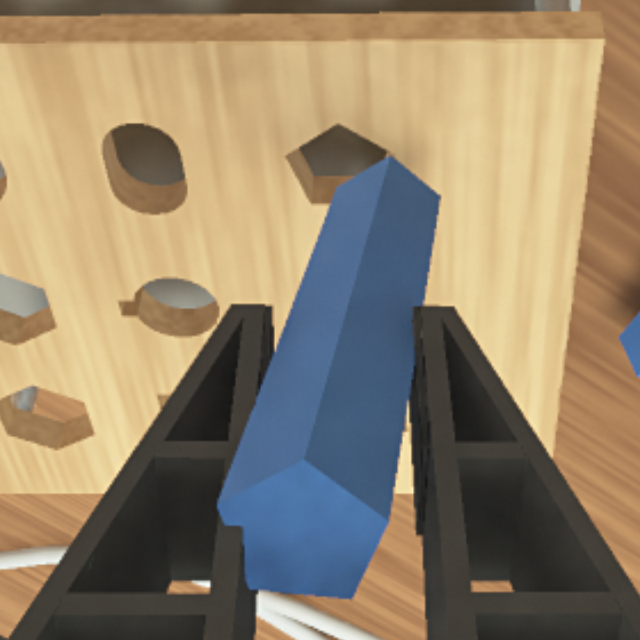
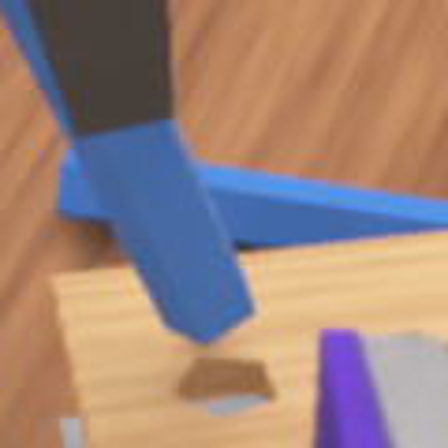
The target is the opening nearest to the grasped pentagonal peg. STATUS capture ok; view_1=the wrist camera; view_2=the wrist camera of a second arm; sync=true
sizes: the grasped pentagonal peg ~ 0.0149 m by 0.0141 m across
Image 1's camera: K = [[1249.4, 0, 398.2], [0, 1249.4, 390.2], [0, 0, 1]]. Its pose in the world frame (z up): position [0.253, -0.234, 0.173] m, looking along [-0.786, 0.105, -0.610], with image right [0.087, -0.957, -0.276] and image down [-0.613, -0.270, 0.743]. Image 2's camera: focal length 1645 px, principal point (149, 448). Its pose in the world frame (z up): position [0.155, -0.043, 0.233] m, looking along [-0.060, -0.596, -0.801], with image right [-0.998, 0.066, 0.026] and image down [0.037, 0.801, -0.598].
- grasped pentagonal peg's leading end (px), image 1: (387, 207)
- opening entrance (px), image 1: (341, 169)
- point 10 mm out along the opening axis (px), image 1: (338, 215)
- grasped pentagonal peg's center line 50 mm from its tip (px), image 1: (344, 372)
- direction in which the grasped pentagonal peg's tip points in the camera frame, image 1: [0.08, -0.48, 0.87]
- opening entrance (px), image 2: (226, 385)
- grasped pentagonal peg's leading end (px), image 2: (212, 310)
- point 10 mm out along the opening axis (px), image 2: (226, 330)
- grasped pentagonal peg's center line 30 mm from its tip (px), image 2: (139, 159)
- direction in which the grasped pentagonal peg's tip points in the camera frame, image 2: [0.37, 0.64, 0.67]
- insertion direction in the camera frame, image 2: [0.02, 0.78, 0.62]
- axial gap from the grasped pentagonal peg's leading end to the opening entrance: 9.0 mm
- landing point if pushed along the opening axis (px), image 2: (212, 359)
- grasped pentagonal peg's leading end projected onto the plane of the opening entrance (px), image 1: (389, 166)
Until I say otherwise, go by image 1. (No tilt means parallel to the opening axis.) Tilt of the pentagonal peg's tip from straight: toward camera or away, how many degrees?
Away, 21°
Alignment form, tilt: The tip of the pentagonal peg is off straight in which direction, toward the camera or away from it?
The tip is off straight by 21° away from the camera.
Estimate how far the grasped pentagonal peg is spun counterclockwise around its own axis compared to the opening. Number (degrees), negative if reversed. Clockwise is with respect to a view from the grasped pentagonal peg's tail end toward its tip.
-3
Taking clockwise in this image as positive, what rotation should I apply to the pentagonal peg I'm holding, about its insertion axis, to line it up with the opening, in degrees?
-3°
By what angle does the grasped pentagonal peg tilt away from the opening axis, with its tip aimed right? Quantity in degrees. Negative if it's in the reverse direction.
5
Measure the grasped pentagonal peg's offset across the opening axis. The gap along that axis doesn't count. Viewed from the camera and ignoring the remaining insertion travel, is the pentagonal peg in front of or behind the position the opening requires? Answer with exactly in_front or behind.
in_front
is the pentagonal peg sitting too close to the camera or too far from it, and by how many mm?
too close to the camera, 1.1 mm
